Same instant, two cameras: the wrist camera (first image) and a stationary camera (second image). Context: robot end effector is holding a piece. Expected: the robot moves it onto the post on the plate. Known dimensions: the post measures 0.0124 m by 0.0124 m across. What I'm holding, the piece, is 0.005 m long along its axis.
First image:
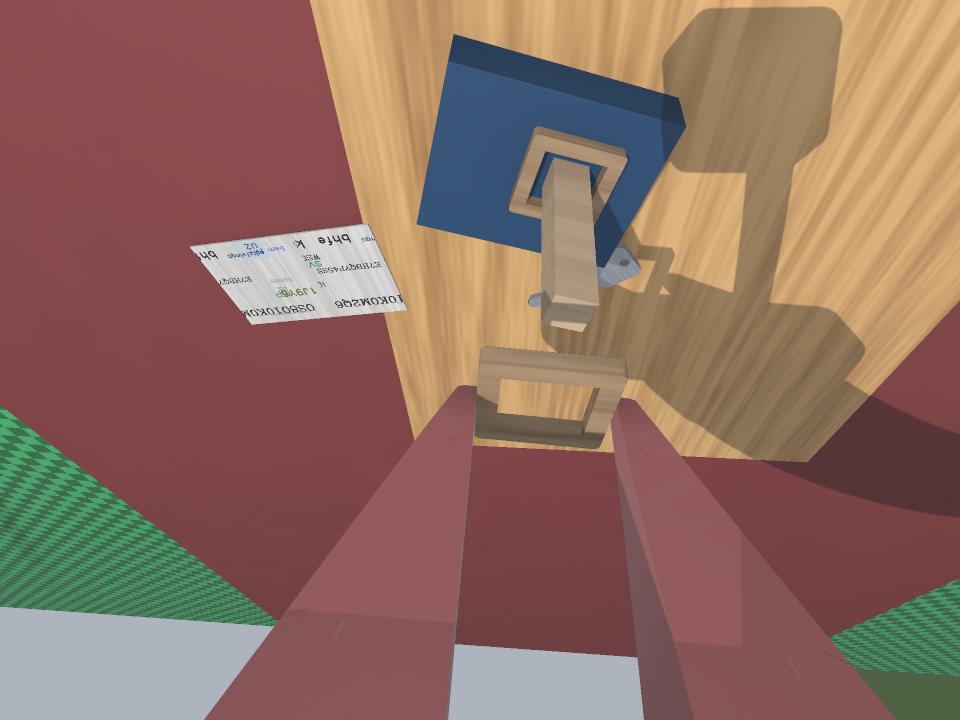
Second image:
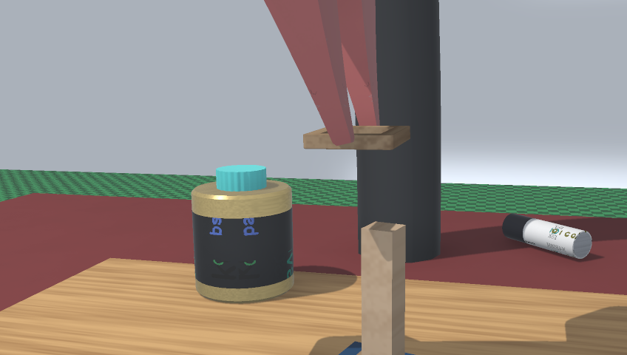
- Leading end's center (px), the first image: [544, 392]
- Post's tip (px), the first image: [569, 314]
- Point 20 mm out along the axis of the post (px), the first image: [571, 372]
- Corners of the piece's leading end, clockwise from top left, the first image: [480, 344], [628, 358], [598, 432], [475, 421]
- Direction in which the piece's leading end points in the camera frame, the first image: [0.09, -0.79, 0.61]
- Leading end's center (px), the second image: [358, 143]
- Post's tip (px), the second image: [383, 226]
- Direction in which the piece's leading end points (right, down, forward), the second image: [0.03, 0.98, 0.17]
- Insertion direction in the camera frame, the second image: [0.02, 0.99, 0.16]
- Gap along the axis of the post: 31.7 mm
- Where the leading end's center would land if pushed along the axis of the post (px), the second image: [359, 230]
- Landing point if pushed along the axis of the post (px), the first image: [544, 293]

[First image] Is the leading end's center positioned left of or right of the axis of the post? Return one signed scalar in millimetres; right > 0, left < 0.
-6.5

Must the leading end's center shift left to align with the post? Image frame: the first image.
No

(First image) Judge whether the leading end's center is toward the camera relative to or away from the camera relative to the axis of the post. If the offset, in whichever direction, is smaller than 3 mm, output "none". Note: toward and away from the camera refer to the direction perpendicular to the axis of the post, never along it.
Toward

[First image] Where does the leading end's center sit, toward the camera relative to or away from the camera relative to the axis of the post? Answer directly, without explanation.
Toward

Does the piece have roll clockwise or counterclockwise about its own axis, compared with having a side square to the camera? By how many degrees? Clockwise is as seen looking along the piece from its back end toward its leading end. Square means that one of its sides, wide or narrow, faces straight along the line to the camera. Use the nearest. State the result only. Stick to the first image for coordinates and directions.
Clockwise, 7 degrees

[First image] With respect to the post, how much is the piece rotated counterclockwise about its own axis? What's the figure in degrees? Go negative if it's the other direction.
11

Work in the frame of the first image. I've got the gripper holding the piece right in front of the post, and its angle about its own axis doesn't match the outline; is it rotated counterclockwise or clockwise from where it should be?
It's rotated 11° counterclockwise from where it should be.

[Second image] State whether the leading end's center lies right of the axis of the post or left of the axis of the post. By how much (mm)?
Left, 8.9 mm

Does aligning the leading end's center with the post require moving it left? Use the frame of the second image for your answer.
No
